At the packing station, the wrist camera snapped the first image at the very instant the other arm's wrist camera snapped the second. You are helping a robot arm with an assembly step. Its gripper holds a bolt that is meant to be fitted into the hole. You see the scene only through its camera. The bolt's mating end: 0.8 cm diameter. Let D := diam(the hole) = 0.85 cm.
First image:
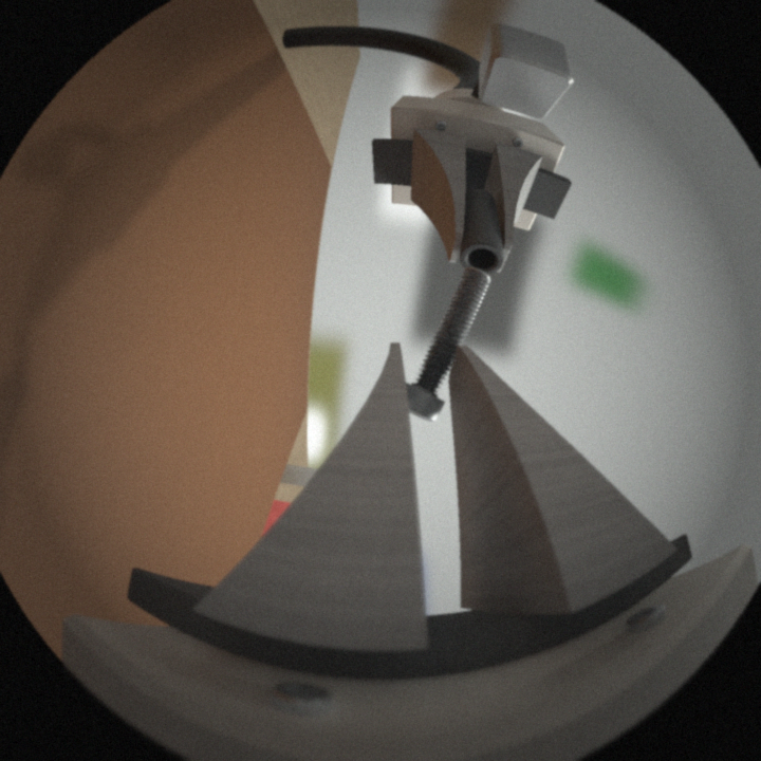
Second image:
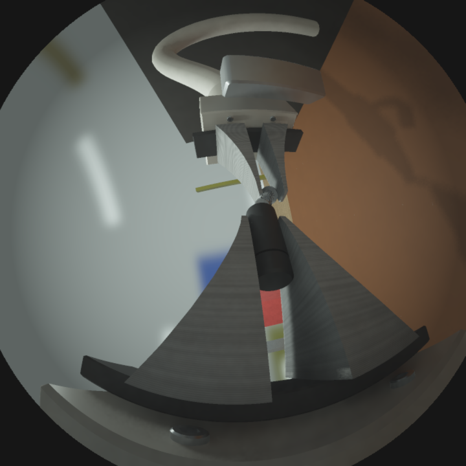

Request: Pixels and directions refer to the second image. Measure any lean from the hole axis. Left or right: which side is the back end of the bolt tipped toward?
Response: Right

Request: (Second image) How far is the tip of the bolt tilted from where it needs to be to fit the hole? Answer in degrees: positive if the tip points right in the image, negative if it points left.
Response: -10°

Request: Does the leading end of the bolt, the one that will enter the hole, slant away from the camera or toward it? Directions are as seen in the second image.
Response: toward

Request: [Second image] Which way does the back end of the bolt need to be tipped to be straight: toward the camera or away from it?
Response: The back end needs to be tipped toward the camera.
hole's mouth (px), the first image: [482, 260]
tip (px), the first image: [477, 274]
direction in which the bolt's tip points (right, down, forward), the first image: [0.44, -0.90, -0.04]
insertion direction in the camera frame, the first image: [0.19, -0.92, 0.34]
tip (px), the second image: [262, 206]
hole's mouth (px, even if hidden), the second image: [260, 214]
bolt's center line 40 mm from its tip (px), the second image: [269, 194]
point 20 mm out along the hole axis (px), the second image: [256, 192]
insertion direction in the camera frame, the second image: [0.00, 0.67, -0.74]
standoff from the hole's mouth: 6.3 mm
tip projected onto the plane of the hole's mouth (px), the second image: [264, 214]
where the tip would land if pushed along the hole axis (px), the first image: [477, 259]
